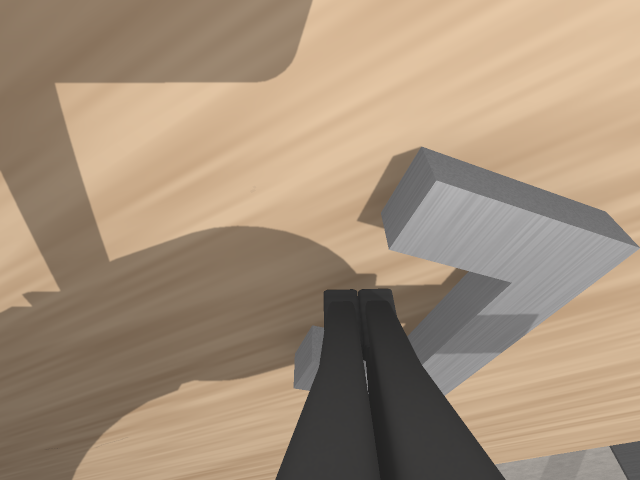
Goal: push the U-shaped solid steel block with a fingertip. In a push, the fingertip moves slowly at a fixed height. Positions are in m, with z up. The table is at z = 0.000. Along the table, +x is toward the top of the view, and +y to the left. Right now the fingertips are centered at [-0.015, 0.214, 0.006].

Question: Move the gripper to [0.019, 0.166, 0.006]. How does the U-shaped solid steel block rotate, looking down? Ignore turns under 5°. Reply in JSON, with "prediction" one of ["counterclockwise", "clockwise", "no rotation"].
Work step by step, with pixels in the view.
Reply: The push goes from [356, 297] to [601, 189].
In the view, it goes mostly right.
The center of mass is at [441, 317].
The push's line passes above the center of mass.
Pushing right, above the center of mass, turns it clockwise.
Answer: {"prediction": "clockwise"}
